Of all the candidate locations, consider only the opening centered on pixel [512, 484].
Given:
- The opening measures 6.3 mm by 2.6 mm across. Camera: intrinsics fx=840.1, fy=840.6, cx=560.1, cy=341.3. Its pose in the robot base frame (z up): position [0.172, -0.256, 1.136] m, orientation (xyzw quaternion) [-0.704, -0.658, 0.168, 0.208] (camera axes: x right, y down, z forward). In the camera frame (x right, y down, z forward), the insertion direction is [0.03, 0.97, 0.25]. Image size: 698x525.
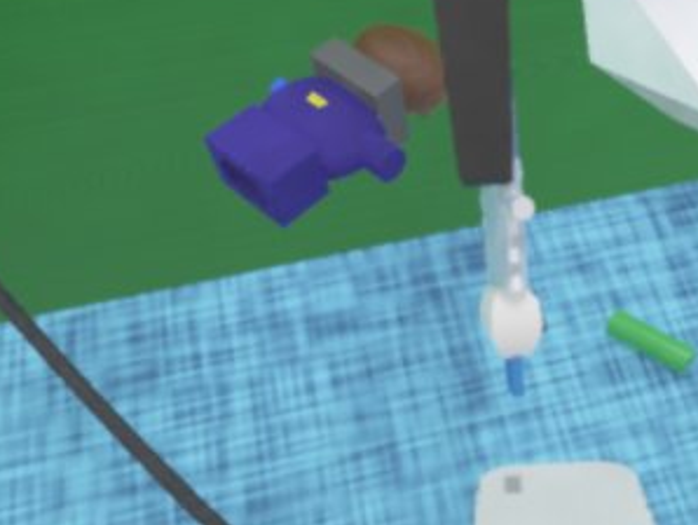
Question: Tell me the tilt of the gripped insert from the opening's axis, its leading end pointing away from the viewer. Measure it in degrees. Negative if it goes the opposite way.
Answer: +1
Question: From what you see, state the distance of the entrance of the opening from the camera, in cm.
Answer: 12.5 cm
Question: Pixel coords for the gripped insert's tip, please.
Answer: (515, 392)
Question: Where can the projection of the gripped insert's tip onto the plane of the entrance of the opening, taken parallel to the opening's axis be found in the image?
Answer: (518, 445)
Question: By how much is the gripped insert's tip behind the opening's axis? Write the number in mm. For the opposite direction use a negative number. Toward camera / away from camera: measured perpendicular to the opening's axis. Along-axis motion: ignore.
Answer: +15
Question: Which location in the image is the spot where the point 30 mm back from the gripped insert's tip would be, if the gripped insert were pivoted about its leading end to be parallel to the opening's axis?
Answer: (507, 205)
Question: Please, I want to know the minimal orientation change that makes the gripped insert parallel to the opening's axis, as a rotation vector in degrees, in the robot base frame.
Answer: [-1, -1, -1]
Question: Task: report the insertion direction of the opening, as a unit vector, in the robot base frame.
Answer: [0.70, 0.00, -0.71]
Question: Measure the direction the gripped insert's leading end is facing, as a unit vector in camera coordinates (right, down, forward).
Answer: [0.05, 0.96, 0.27]
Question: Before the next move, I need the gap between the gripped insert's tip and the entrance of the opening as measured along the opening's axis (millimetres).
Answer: 9 mm
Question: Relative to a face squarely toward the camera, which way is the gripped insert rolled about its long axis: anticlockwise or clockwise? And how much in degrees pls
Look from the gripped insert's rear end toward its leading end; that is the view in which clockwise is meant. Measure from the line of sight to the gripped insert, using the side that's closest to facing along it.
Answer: Unclear from this view: somewhere between 3 degrees clockwise and 29 degrees anticlockwise. A closer look or another angle would help.
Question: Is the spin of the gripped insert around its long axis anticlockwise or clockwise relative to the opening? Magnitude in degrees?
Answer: Unclear from this view: somewhere between 8 degrees clockwise and 24 degrees anticlockwise. A closer look or another angle would help.
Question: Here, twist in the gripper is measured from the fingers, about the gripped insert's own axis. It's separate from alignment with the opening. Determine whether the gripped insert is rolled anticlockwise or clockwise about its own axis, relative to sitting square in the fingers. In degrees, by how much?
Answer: Hard to tell from this view: probably between 1 degree anticlockwise and 34 degrees anticlockwise. A closer look or another angle would help.
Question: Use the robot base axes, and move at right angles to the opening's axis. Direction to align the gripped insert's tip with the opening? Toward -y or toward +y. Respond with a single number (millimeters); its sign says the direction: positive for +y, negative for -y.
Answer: -1
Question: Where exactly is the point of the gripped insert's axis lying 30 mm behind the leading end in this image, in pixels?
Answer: (502, 205)
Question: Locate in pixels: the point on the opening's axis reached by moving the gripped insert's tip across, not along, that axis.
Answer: (510, 424)
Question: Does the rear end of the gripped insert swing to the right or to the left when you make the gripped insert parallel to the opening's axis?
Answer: right
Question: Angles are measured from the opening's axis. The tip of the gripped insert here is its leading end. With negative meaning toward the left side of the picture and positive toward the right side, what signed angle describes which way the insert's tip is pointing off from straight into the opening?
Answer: +2°
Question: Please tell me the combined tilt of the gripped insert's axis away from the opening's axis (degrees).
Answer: 2 degrees
